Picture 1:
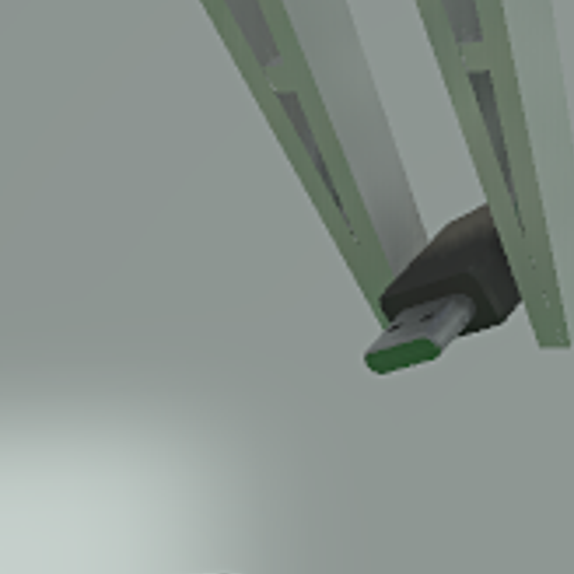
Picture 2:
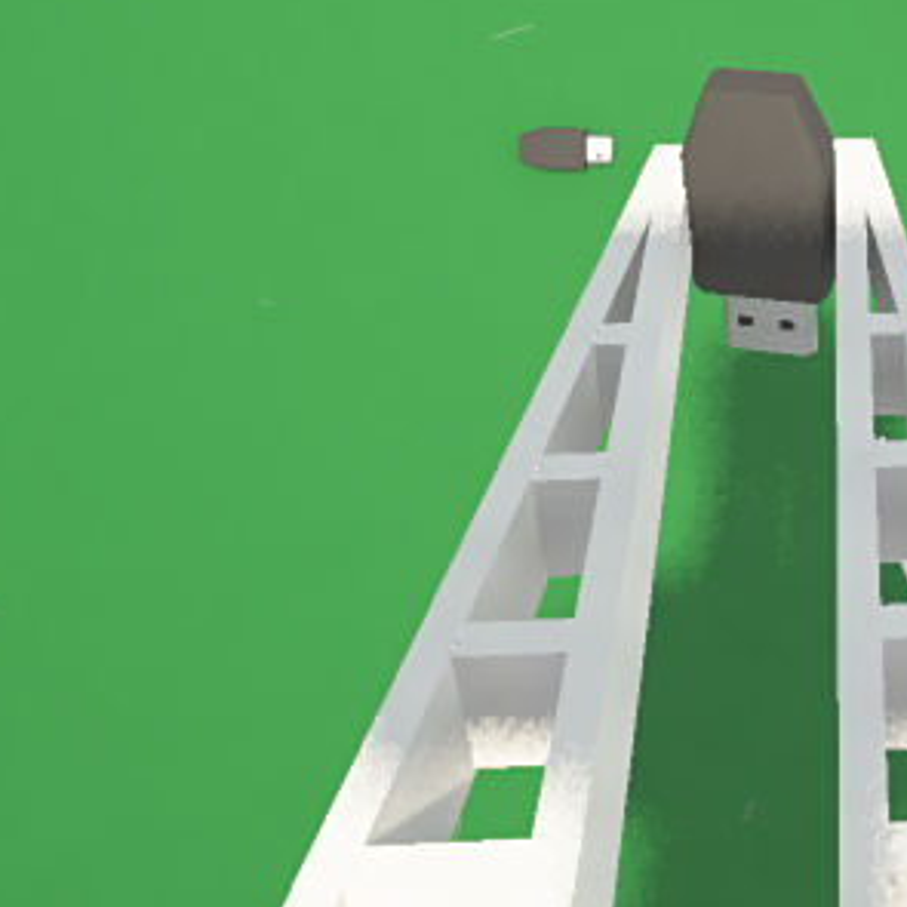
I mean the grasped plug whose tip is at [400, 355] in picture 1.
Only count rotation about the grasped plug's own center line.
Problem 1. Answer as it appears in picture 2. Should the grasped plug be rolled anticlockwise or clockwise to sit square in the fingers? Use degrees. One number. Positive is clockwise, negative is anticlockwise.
-13
